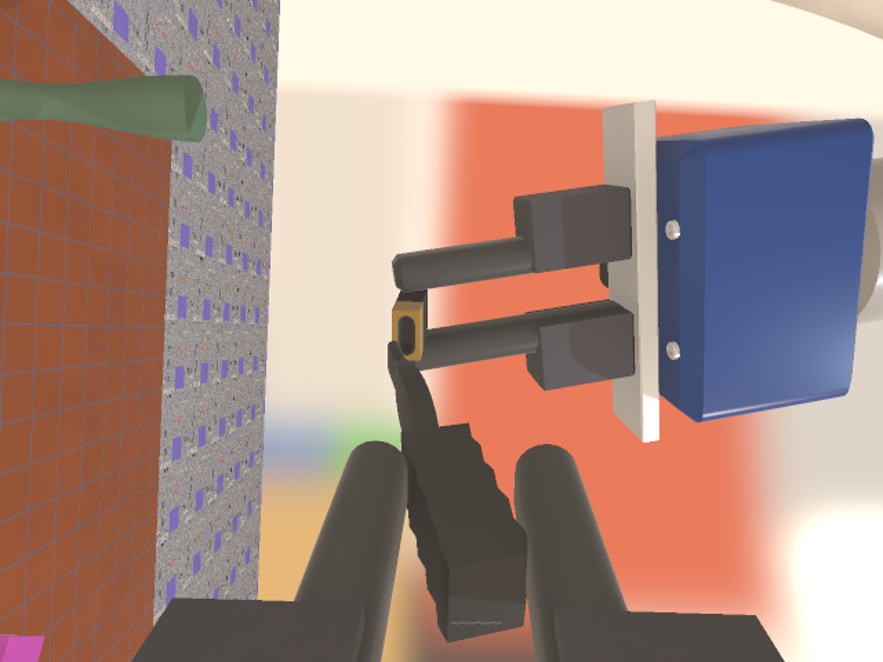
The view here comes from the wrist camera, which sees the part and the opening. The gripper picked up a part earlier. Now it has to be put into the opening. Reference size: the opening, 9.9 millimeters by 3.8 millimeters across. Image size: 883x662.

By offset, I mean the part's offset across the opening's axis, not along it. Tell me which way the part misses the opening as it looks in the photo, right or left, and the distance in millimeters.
Left, 1.4 millimeters

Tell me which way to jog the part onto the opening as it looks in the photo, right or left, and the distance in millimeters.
Right, 1.4 millimeters

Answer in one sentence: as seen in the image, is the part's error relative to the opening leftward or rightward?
Its error is leftward.

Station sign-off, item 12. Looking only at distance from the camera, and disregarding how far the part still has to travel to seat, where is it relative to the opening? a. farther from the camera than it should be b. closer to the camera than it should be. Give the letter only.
a

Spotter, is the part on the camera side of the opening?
No

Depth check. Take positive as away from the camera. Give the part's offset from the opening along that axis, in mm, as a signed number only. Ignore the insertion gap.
+2.2

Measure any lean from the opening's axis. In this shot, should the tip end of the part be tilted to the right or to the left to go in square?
It should be tilted to the right.

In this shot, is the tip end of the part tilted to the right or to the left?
It's tilted to the left.

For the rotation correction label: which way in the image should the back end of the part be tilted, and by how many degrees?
Left, 18°

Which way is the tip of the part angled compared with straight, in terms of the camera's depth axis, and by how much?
Toward the camera, 3°

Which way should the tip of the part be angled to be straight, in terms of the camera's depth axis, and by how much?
Away from the camera, 3°
